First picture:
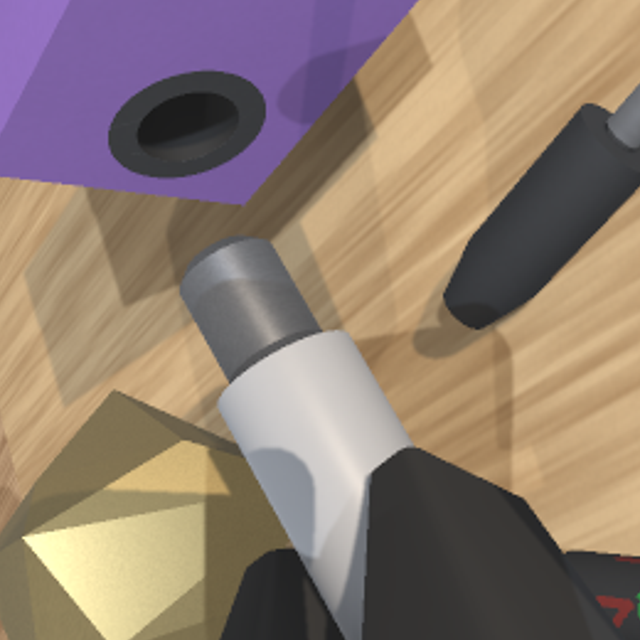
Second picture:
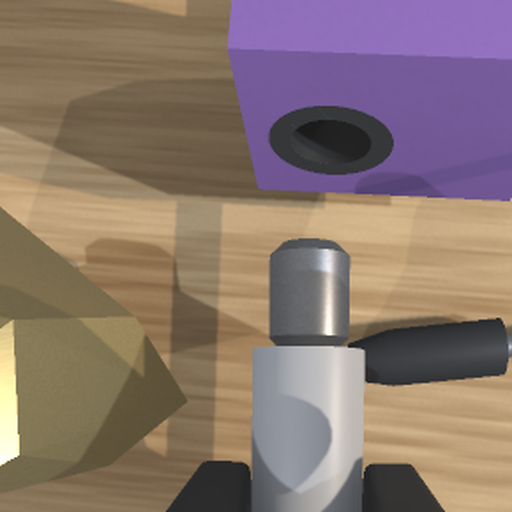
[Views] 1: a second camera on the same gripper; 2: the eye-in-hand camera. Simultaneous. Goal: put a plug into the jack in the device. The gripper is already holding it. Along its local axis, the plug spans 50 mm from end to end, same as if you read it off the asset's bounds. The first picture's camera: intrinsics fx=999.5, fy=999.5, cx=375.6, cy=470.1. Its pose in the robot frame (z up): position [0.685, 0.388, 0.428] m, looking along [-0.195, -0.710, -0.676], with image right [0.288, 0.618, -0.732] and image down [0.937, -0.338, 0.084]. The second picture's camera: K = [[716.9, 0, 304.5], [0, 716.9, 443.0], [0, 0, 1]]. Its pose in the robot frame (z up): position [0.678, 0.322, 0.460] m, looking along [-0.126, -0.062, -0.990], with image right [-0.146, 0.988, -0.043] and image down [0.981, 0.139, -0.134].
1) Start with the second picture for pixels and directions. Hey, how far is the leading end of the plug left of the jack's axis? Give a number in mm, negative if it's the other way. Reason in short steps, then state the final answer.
Tip at (310, 244), jack at (330, 143)
Gap along the axis ≈ 14.8 mm
Pushed straight in, it lands at (317, 141)
Its miss has a component of 13.1 px left
Scale that way ≈ 7.34 px/mm
Offset = 13.1 / 7.34 = 1.8 mm
Answer: 1.8
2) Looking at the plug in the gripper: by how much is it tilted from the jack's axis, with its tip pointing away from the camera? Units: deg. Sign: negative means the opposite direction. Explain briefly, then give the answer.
If it were straight, the plug would be seen about 67° from end-on
It's seen about 78° from end-on
Its tail end leans 78 - 67 = 11° away from the camera, so its tip points toward the camera
Answer: -11
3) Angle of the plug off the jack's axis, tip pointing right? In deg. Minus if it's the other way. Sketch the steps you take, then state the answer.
Tip at (310, 244)
30 mm back along its center line: (307, 469)
If it were straight, that would be at (293, 468)
The difference has a component of 13.9 px right
At about 7.59 px/mm, that's 13.9 / 7.59 = 1.8 mm
Its tail end leans asin(1.8 / 30) = 3° that way, so its tip points left
Answer: -3
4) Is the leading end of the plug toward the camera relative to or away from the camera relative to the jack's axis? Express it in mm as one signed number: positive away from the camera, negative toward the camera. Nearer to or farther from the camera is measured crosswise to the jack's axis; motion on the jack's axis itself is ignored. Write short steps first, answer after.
The second picture: tip at (310, 244), jack at (330, 143)
The first picture: tip at (219, 257), jack at (188, 127)
Let g be the gap along the axis, d the offset away from the second picture's camera, and s the offset to the right in the second picture
s ≈ -1.8 mm
In the second picture it looks 12.7 mm out along the axis: 0.86 g + 0.5 d = 12.7
In the first picture it looks -1.4 mm across the axis (right is positive): 0.72 d + 0.69 s = -1.4
Solving: g = 14.9 mm, d = -0.2 mm
Answer: -0.2
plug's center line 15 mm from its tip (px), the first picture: (289, 381)
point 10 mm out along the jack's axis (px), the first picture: (216, 208)
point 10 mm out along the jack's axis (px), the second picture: (325, 212)
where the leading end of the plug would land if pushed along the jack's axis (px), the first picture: (178, 138)
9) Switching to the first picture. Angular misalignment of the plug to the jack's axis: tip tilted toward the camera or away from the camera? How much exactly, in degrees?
5 degrees toward
